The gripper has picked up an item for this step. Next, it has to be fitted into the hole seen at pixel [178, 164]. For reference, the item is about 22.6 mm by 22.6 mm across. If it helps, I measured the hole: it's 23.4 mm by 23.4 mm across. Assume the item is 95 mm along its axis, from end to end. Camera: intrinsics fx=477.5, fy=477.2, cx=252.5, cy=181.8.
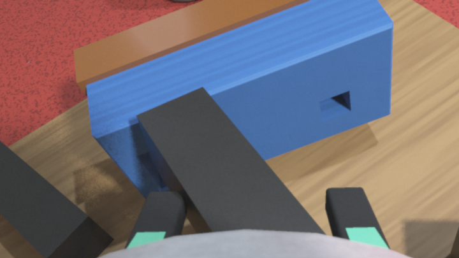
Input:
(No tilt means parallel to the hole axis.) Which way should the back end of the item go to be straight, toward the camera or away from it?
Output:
Away from the camera, by 4°.

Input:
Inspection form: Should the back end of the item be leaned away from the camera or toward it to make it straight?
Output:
The back end should be leaned 4° away from the camera.

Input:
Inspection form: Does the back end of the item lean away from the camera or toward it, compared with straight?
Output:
The back end leans 4° toward the camera.

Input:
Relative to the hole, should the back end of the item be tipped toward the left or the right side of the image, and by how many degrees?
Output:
Toward the left side, 16 degrees

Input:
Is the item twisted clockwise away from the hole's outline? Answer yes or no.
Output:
Yes

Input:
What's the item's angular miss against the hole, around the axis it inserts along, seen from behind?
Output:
11 degrees clockwise

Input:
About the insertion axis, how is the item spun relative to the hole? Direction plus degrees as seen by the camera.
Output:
CW 11°

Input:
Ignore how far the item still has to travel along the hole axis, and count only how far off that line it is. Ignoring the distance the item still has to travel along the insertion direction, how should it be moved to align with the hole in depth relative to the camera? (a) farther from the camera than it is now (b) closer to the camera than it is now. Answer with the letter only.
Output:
a

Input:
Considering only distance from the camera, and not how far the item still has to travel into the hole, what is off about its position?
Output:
It is too close to the camera

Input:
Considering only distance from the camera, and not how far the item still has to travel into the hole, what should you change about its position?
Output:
Move it farther from the camera
